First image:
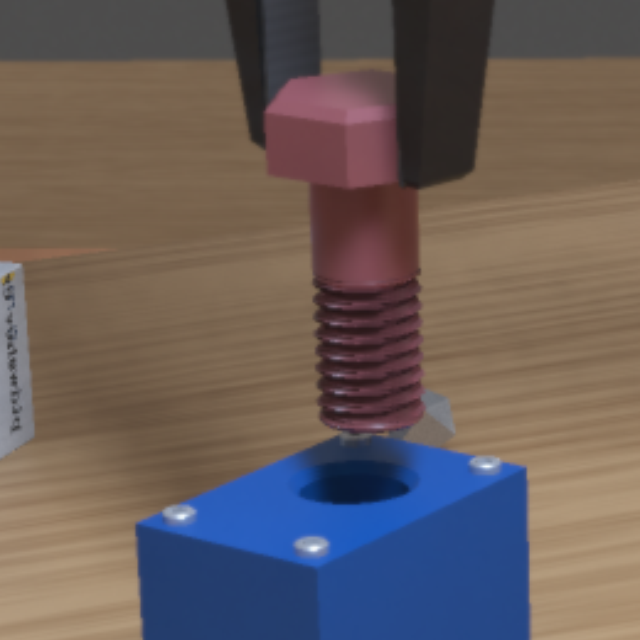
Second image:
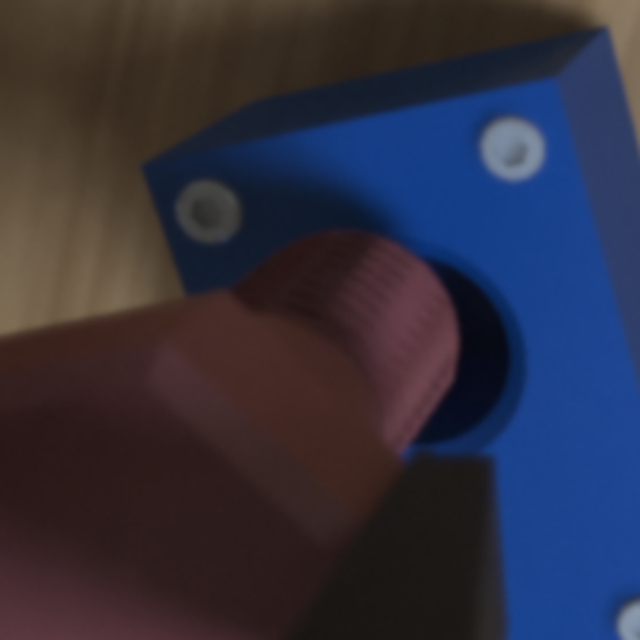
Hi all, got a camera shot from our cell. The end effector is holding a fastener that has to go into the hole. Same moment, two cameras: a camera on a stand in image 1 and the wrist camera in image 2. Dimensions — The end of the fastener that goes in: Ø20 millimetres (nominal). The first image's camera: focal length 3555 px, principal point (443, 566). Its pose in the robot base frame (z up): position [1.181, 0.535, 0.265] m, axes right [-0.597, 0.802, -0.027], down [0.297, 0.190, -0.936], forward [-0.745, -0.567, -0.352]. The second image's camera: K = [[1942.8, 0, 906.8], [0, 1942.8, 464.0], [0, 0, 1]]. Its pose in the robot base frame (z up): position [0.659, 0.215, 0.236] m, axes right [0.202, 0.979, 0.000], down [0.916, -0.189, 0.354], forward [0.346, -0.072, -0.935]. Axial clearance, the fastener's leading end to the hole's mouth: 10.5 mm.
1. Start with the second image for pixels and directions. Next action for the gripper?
Shift the fastener 0.0014 m right and 0.0060 m down in the image. Then guide it straight in.
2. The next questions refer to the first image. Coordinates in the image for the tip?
(371, 417)
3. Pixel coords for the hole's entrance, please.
(353, 482)
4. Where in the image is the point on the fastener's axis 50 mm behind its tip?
(361, 148)
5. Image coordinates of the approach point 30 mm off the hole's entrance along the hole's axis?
(347, 323)
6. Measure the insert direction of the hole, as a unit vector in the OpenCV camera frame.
[0.03, 0.94, 0.35]
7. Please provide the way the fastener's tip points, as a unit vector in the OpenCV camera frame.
[0.03, 0.94, 0.35]
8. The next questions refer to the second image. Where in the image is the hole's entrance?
(404, 357)
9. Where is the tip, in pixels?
(355, 329)
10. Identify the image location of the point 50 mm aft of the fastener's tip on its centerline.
(161, 540)
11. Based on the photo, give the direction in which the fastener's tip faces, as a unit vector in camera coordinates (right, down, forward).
[0.00, -0.35, 0.94]
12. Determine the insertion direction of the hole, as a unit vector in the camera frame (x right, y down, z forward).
[0.00, -0.35, 0.94]
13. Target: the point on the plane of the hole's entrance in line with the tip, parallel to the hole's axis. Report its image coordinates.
(383, 298)
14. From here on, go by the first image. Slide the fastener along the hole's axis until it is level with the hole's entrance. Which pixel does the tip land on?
(373, 472)
